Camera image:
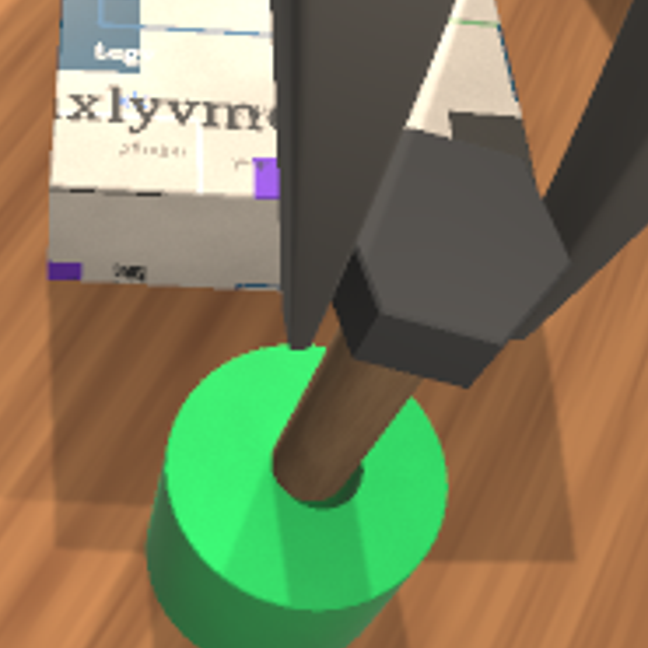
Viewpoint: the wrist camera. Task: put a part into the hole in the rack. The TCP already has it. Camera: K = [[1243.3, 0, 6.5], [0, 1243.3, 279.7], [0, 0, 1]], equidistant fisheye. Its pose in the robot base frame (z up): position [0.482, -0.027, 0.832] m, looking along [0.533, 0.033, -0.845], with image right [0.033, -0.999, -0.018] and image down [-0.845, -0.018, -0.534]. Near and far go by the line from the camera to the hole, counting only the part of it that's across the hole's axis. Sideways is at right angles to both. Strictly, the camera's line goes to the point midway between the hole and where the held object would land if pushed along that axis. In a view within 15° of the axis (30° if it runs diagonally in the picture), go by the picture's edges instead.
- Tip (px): [310, 462]
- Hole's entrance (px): [319, 467]
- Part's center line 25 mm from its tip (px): [339, 418]
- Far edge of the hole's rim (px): [337, 431]
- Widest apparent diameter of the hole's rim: 89 px
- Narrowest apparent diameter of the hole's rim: 80 px
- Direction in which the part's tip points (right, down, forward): [0.02, 0.45, 0.89]
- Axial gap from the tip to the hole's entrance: 0.9 mm
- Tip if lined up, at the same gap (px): [320, 465]
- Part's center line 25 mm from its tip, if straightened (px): [337, 405]
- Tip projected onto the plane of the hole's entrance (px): [309, 464]
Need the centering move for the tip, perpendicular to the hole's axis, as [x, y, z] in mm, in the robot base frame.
[-0.5, -2.1, 0.0]
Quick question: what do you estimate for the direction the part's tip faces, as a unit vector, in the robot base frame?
[0.10, 0.00, -1.00]
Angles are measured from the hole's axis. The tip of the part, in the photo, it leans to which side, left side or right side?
left
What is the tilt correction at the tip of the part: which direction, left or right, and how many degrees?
Right, 3°
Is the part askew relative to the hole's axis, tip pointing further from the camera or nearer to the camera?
Further
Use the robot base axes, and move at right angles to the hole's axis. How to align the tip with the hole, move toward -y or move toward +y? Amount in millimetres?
2.1 mm -y
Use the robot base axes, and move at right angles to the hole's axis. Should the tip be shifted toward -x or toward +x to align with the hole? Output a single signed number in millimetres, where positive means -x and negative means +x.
0.5
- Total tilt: 6°
